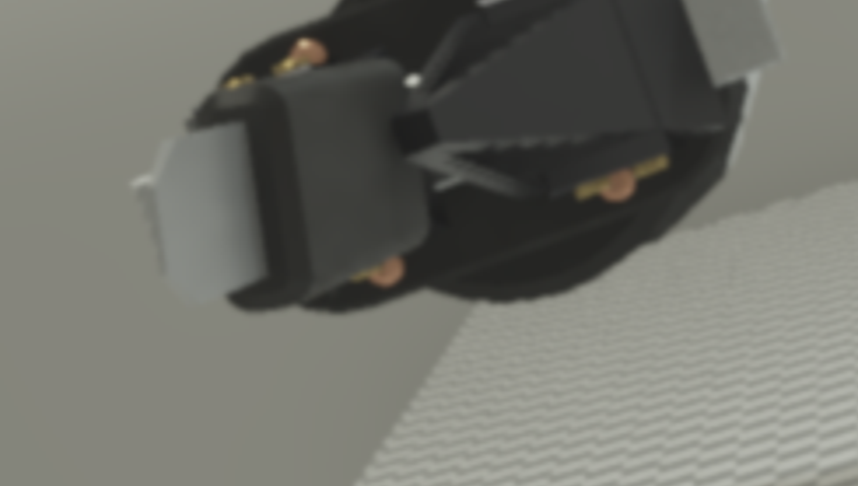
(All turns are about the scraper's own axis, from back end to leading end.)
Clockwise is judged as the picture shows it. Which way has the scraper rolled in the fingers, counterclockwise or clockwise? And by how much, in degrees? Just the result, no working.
clockwise, 11.7 degrees
